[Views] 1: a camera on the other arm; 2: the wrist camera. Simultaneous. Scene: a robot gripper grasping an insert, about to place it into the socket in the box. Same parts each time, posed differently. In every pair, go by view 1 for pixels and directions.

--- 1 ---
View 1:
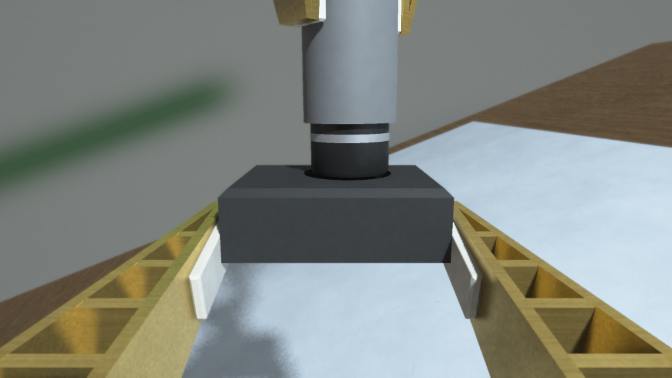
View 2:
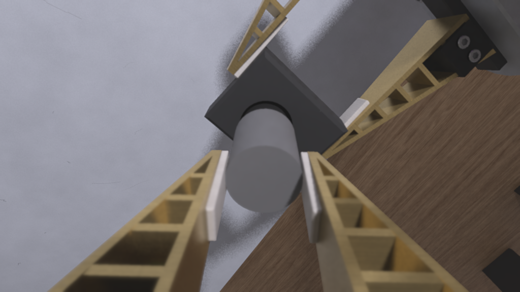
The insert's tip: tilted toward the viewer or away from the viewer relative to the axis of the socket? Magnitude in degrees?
0.5° toward
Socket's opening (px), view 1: [347, 172]

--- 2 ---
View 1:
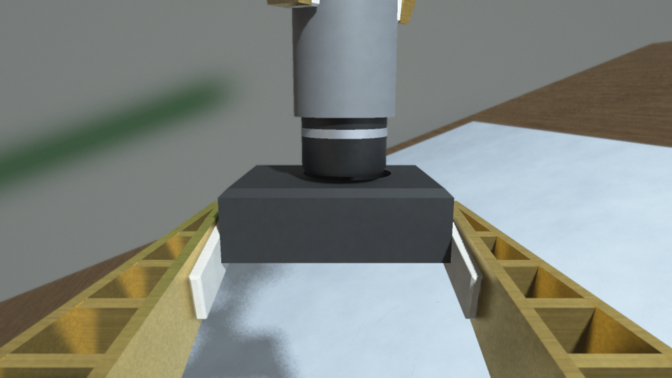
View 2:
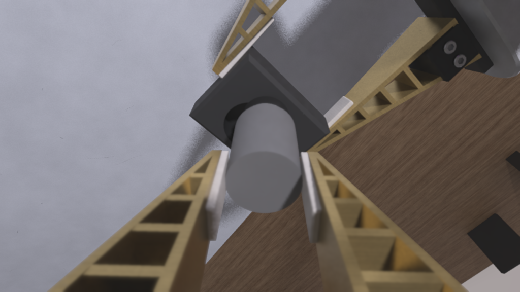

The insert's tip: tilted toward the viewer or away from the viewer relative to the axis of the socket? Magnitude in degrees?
0.0°
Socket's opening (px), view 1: [347, 172]

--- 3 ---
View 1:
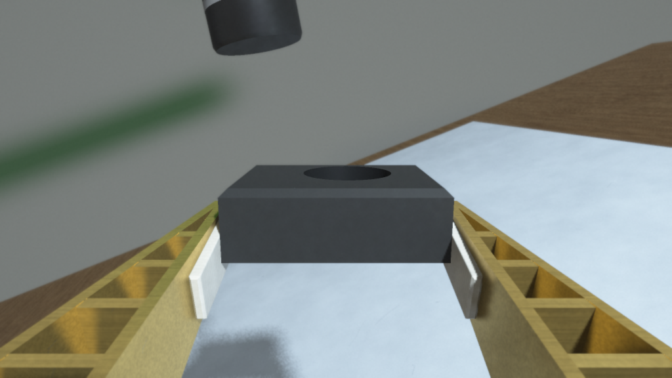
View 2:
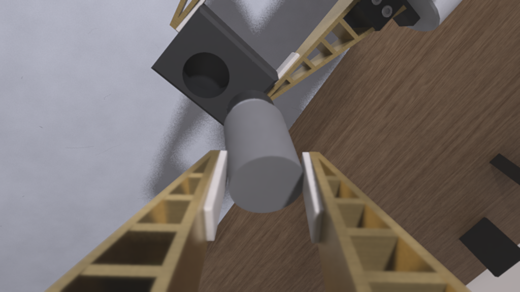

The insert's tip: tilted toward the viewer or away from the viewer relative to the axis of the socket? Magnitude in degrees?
2.4° toward
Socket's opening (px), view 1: [347, 172]

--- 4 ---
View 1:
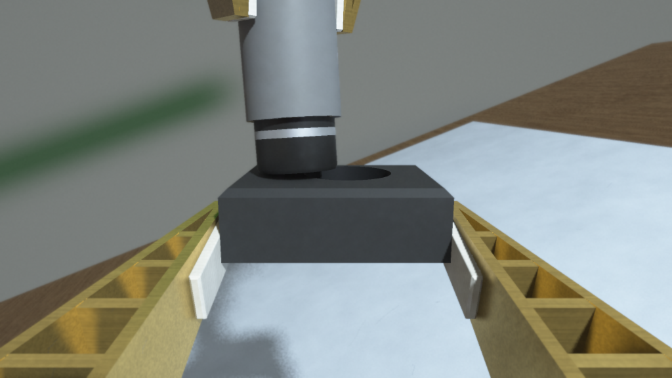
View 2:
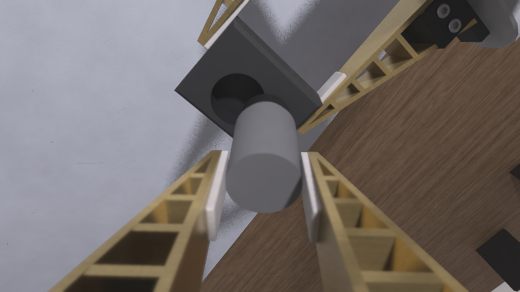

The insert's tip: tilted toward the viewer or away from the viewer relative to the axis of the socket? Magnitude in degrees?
4.8° toward
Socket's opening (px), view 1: [347, 172]
